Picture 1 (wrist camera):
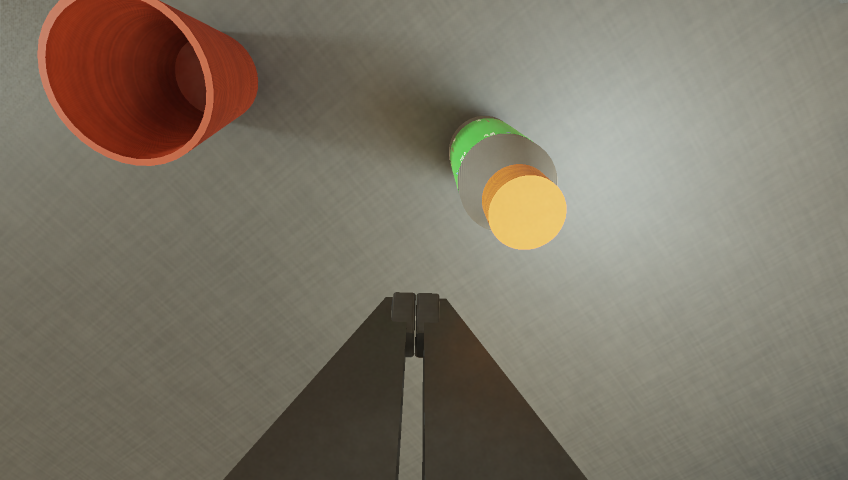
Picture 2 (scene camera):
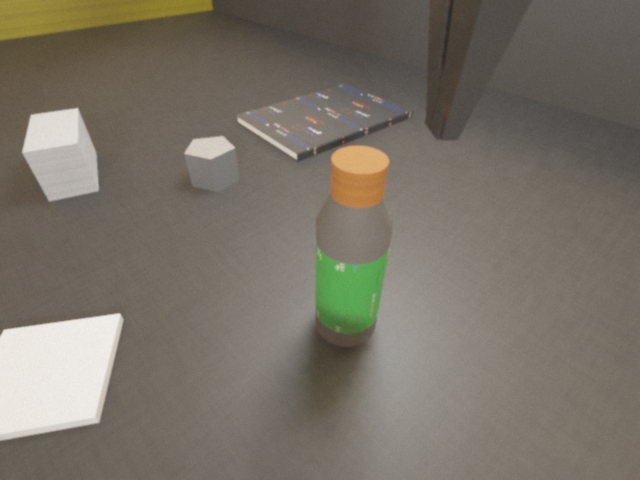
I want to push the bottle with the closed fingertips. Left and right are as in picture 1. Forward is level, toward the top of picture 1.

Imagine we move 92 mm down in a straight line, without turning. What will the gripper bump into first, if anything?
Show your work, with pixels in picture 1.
Path of the gripper's tip: (415, 304) to (418, 213)
Height above the table: 160 mm to 68 mm
Nothing is in the way.
Answer: Nothing
